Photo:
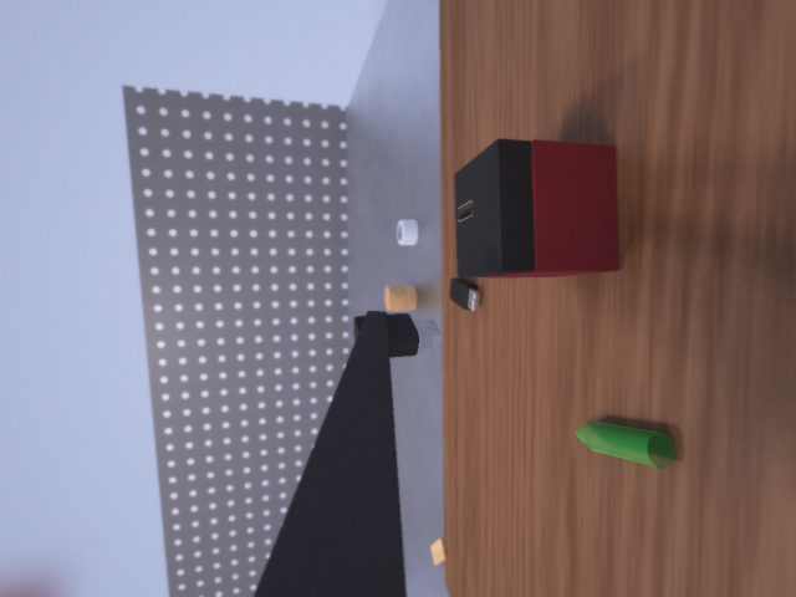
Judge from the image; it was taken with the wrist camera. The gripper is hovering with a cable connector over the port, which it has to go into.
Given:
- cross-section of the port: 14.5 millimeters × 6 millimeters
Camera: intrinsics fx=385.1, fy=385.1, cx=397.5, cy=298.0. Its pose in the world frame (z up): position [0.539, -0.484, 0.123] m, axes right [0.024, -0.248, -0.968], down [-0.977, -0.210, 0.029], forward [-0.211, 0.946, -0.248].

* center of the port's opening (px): (464, 211)
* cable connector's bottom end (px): (437, 332)
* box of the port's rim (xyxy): [458, 200, 472, 221]
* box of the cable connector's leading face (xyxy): [431, 317, 443, 347]
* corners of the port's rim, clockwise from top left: (458, 208), (471, 200), (472, 214), (458, 221)
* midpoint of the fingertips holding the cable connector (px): (376, 330)
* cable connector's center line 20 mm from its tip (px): (388, 335)
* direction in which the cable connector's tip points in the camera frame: [0.97, -0.04, 0.23]
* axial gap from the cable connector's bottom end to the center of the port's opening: 0.0210 m
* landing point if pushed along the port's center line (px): (485, 329)

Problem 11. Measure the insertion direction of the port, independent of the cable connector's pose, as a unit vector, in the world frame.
[0.00, 0.00, -1.00]

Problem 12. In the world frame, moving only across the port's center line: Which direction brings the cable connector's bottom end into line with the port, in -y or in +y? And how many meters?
0.0273 m +y

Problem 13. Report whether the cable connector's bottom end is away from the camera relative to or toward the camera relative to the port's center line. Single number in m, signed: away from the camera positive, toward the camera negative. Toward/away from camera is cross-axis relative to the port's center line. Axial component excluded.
-0.0204

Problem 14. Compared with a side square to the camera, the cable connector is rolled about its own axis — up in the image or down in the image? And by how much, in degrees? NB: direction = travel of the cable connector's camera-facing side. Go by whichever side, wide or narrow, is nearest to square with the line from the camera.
33.4° down

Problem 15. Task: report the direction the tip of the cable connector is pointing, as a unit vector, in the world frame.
[0.01, -0.02, -1.00]

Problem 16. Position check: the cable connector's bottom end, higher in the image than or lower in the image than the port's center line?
lower

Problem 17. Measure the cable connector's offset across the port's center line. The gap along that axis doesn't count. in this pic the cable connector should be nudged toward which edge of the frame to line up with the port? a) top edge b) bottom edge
a

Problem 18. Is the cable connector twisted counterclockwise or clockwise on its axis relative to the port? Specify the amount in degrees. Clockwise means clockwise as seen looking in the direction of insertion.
27.8° clockwise
